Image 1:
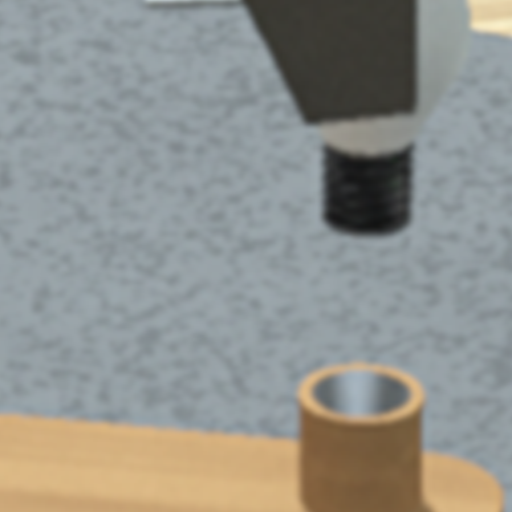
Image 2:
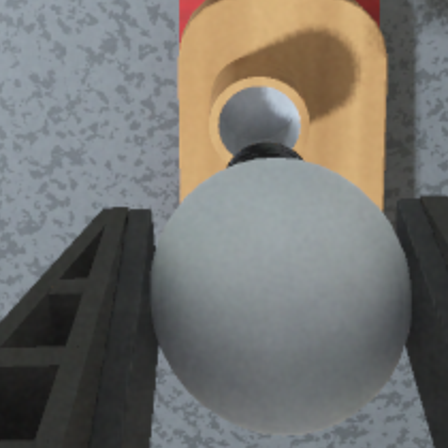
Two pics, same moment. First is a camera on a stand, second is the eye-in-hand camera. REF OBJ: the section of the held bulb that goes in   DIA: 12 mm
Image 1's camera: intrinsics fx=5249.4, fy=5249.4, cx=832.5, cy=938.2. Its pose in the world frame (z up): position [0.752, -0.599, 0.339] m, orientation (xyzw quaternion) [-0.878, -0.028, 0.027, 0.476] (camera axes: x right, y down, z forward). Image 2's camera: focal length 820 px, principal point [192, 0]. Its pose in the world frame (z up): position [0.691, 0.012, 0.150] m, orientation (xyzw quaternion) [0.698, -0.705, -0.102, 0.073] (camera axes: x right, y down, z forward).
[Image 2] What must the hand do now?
It's lined up and straight, so guide it straight in.
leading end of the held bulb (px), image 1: [366, 219]
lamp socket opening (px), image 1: [361, 393]
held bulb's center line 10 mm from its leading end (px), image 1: [367, 147]
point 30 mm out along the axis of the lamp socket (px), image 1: [364, 183]
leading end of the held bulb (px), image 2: [266, 183]
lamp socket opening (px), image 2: [259, 125]
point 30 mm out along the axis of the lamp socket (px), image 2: [268, 202]
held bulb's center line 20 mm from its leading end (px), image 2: [274, 255]
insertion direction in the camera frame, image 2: [0.04, -0.17, 0.99]
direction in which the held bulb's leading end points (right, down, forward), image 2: [0.04, -0.17, 0.99]
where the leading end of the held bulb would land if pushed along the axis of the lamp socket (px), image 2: [258, 123]
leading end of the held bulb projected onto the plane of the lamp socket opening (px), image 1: [364, 393]
